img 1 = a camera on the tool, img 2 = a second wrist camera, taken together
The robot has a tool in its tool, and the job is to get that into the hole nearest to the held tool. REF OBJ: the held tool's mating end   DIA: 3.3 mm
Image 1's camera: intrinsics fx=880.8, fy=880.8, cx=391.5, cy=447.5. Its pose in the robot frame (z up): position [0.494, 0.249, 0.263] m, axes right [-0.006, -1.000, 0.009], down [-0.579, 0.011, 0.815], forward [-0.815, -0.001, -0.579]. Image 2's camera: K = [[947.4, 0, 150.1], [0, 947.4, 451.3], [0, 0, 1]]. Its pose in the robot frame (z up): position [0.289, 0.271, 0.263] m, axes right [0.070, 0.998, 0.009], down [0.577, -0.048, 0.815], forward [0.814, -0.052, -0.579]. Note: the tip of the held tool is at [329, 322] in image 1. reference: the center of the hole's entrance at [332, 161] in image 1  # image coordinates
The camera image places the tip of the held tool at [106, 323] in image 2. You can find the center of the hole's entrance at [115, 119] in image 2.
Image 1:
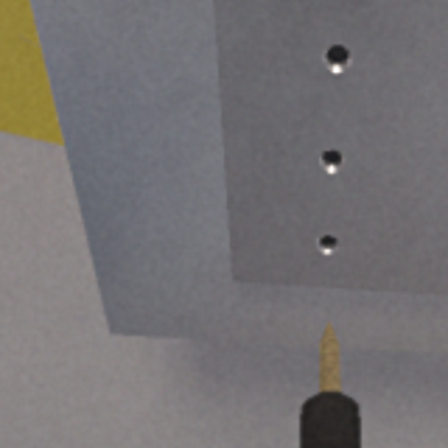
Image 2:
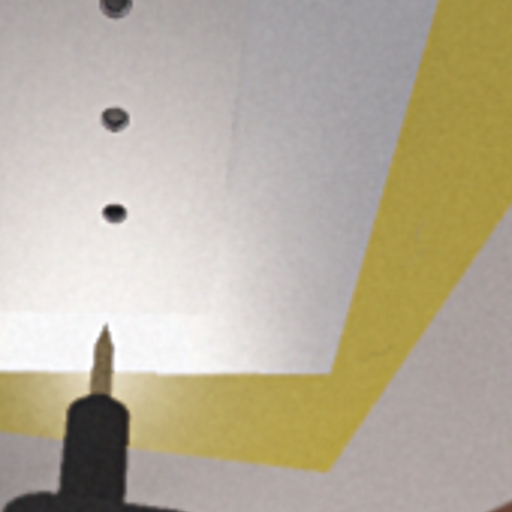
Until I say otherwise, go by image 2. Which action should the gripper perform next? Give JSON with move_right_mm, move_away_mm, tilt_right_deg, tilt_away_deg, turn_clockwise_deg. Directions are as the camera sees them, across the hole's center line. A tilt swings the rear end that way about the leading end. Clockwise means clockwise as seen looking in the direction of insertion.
{"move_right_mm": 0.7, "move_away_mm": -3.1, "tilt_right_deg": 3, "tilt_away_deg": 1, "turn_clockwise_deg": 0}
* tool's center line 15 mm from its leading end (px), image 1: [330, 397]
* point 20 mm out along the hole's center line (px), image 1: [328, 231]
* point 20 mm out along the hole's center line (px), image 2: [113, 195]
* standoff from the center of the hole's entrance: 44.9 mm
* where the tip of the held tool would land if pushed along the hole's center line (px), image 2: [110, 134]
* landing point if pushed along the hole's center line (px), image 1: [336, 147]
